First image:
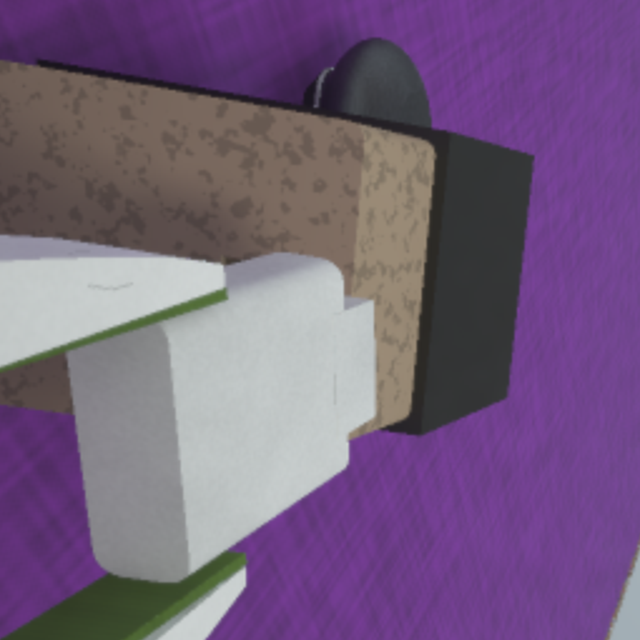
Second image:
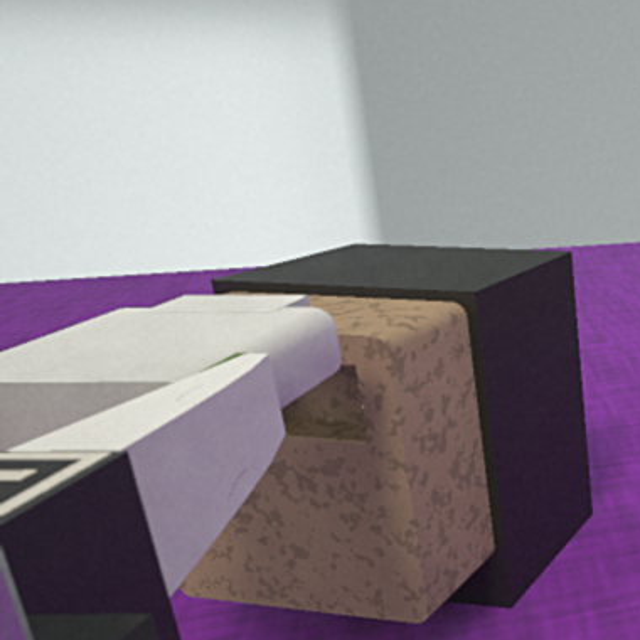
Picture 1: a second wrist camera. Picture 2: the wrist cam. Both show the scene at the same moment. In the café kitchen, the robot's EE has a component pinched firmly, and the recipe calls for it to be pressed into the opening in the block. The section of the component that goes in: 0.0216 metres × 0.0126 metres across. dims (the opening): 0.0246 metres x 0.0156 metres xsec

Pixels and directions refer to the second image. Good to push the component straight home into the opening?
No. Swing the component's tail end 6° toward the top of the picture and 9° away from the viewer, pivoting on its tip. Move the component 15.8 mm toward the bottom of the picture and 6.4 mm away from the viewer. Then push it straight in.
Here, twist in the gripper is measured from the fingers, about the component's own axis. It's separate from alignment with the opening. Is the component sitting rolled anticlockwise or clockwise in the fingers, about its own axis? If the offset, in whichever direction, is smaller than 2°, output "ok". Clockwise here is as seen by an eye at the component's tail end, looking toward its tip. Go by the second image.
ok
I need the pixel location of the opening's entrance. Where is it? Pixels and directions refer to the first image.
(264,332)
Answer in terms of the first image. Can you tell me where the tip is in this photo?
(339,352)
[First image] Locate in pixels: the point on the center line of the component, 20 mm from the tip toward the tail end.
(257,390)
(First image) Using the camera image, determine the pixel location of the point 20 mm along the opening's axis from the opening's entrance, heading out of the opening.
(179,345)
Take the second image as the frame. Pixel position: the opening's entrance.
(303,401)
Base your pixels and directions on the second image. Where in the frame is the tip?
(256,327)
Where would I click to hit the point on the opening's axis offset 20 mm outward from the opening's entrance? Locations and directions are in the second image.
(217,442)
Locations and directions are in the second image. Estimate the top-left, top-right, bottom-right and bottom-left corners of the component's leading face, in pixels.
(191,295), (308,295), (320,358), (207,358)
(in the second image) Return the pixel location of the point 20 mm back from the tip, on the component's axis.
(179,365)
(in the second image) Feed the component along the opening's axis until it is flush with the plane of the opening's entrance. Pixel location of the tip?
(288,316)
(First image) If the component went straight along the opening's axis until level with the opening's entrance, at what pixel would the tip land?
(363,347)
